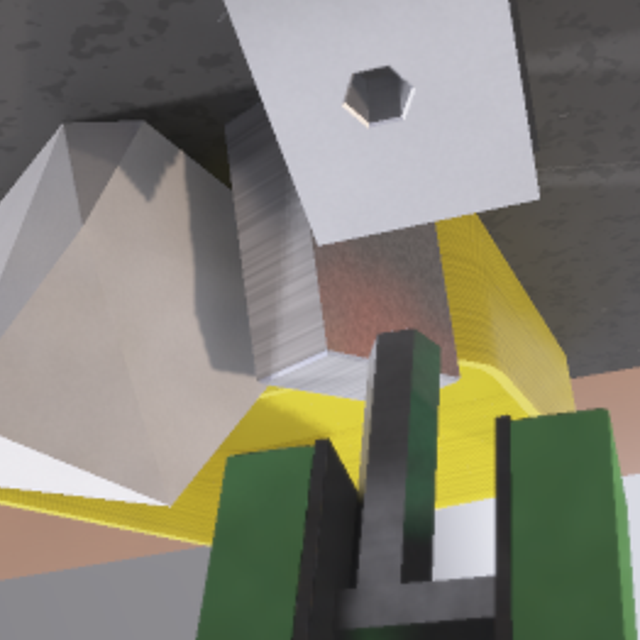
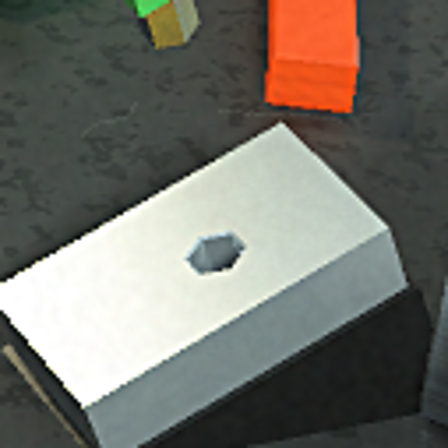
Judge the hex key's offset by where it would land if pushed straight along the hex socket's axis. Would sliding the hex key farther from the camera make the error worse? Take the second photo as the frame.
Yes
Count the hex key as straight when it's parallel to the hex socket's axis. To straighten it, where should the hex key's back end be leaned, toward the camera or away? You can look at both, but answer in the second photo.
It should be leaned away from the camera.
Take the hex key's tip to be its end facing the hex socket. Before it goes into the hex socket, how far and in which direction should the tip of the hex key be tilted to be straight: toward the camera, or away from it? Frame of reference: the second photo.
6° toward the camera
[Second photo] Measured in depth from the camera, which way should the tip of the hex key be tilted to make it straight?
Toward the camera
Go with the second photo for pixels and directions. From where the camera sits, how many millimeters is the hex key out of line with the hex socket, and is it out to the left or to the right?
5.0 mm, to the right
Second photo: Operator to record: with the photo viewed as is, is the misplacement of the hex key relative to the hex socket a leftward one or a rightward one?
Rightward
